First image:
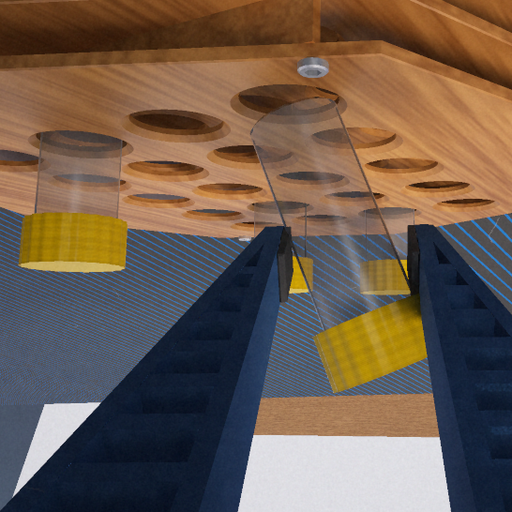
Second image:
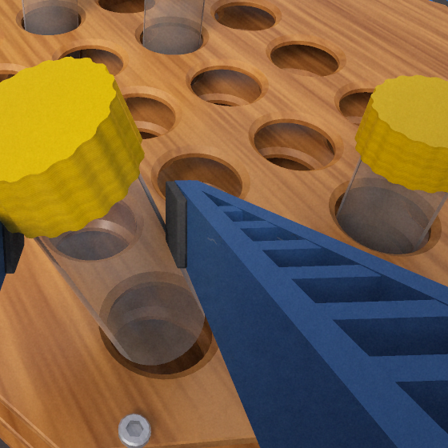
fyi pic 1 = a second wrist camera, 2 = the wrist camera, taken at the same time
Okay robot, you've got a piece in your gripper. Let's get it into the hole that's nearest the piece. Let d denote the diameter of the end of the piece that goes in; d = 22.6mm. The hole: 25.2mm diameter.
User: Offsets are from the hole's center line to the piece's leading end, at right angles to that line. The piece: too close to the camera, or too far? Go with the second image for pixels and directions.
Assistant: Too close

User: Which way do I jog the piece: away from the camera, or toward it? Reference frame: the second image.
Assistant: away

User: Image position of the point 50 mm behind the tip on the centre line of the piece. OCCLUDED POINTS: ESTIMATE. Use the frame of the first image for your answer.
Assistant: (367, 307)

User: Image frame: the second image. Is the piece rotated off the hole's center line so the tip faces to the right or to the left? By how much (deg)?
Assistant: right, 20°

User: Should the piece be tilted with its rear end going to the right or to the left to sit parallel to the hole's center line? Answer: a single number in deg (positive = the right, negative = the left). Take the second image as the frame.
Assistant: 20

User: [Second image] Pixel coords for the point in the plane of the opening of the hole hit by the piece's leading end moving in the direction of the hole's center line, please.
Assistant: (156, 329)

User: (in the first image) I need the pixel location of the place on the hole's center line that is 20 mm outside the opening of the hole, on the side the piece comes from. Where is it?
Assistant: (288, 183)

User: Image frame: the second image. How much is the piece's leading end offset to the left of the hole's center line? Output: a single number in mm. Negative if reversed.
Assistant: 0.6

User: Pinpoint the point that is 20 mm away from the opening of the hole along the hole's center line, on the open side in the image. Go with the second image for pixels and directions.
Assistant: (165, 270)

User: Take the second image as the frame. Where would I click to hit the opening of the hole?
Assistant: (160, 321)

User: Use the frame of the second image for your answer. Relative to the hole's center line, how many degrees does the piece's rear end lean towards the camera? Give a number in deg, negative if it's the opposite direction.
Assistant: 4

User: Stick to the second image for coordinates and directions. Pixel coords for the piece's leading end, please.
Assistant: (157, 320)

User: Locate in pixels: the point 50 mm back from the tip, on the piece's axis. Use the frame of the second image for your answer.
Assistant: (69, 177)

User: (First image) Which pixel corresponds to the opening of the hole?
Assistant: (289, 105)

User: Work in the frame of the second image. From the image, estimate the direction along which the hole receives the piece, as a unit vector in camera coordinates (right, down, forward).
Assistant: [0.02, 0.71, 0.70]

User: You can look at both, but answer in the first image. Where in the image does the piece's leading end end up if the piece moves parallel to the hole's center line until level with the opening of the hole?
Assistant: (292, 102)

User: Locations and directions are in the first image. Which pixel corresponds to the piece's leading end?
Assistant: (292, 117)

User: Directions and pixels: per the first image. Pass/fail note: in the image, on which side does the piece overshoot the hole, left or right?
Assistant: Right

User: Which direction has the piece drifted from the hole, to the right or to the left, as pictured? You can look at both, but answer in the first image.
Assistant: It has drifted to the right.

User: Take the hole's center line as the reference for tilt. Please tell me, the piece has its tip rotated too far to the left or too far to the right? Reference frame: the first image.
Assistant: Too far to the left.

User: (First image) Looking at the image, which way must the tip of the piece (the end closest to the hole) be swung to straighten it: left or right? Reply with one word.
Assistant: right
